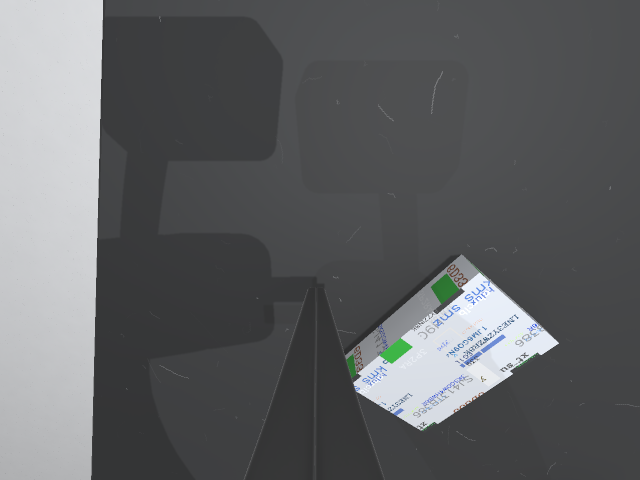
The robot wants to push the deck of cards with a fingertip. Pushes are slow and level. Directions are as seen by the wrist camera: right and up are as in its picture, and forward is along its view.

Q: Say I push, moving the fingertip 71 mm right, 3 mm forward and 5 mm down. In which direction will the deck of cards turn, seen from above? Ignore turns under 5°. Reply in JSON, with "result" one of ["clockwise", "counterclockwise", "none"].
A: {"result": "clockwise"}
